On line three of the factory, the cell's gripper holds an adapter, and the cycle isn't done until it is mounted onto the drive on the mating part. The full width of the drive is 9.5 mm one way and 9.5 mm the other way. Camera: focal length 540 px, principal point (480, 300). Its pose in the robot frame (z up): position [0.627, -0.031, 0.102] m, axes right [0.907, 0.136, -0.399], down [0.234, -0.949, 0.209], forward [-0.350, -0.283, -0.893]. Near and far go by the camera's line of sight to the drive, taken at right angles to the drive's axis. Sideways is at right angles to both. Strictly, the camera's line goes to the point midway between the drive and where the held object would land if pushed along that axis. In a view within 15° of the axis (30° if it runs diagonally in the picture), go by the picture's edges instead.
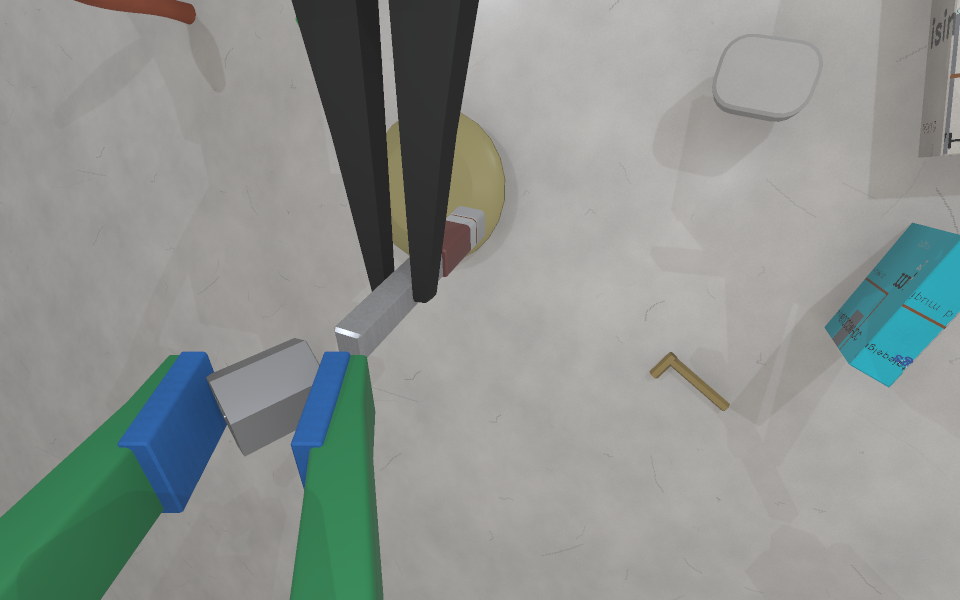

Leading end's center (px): (315, 372)
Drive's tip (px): (348, 345)
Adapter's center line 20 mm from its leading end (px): (238, 408)
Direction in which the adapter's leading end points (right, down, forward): [0.79, -0.38, 0.49]
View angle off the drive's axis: 54.8°
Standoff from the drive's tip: 14.2 mm
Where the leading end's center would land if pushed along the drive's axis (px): (347, 341)
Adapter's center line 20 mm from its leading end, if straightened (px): (261, 426)
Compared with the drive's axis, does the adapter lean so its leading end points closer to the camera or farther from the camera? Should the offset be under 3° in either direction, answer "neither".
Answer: Closer
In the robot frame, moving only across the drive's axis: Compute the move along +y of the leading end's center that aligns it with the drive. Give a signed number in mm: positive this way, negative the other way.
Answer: -1.5
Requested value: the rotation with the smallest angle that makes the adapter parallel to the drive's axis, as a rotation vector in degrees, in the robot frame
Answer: [-1, 26, 10]
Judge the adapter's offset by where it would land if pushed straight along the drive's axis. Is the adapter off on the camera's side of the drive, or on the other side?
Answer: the camera's side
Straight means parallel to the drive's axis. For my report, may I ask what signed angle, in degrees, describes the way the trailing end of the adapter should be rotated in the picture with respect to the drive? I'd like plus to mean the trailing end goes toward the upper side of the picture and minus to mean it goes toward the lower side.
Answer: -20.2°
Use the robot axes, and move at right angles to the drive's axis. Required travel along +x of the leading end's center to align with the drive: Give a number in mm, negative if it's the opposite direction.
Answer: 0.0
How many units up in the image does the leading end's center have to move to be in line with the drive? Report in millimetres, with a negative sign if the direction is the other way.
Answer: -1.1
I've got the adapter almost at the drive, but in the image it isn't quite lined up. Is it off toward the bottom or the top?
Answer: top
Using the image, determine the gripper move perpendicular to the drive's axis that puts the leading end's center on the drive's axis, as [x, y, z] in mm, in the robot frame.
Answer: [0.0, -1.5, -0.6]
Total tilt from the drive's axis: 27.8°
